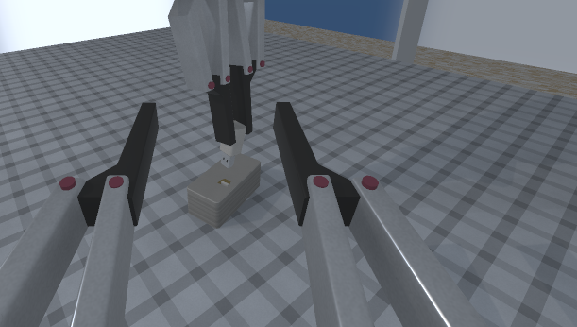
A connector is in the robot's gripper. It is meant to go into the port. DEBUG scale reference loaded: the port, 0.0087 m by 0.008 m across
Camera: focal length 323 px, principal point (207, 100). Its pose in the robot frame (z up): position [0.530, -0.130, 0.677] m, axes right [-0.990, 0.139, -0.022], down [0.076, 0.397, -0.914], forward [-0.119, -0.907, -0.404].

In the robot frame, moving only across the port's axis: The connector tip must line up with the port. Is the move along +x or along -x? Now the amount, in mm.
1.8 mm +x
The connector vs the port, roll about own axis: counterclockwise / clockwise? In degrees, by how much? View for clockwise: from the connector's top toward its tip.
Hard to tell from this view: probably between 14 degrees clockwise and 22 degrees counterclockwise. I'd look again from closer, or from another side.
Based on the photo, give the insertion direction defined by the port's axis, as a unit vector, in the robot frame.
[0.00, 0.00, -1.00]
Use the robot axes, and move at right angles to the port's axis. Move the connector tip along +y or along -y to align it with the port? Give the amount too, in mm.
1.0 mm -y
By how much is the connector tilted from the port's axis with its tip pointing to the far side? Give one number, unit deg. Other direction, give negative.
-2
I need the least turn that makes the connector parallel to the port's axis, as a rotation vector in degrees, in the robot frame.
[0, 10, 0]
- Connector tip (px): (227, 164)
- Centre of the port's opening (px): (224, 182)
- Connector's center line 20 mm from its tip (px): (232, 141)
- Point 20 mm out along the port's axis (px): (224, 161)
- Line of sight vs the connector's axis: 58 degrees
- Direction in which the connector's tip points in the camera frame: [-0.15, 0.92, 0.37]
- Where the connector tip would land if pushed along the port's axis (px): (227, 182)
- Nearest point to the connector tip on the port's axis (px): (224, 164)
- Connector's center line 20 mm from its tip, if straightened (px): (227, 142)
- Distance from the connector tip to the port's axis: 2.0 mm
